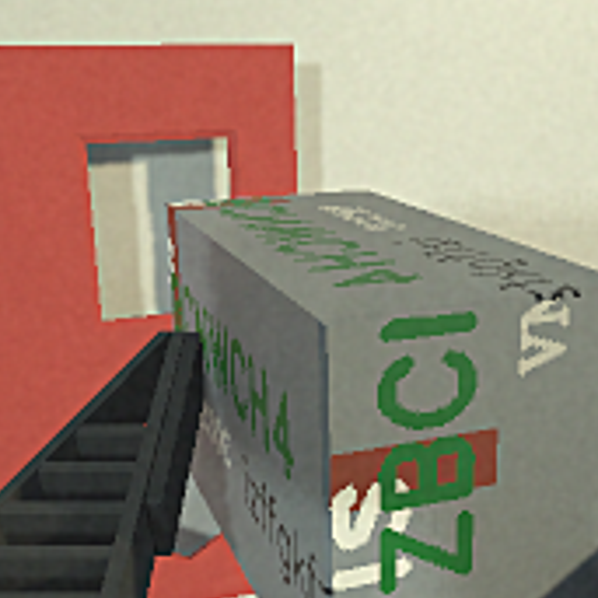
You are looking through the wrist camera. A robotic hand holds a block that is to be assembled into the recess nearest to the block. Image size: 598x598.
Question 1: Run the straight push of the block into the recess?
Yes. It's lined up and straight, so guide it straight in.
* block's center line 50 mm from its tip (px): [410, 444]
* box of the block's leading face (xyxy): [168, 193, 364, 454]
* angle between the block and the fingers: 30°
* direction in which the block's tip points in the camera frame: [-0.37, -0.26, 0.89]

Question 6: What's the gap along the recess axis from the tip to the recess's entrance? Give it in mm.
Unclear when looking along the axis: about 68 to 91 mm. A side view would help.
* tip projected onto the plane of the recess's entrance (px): [166, 230]
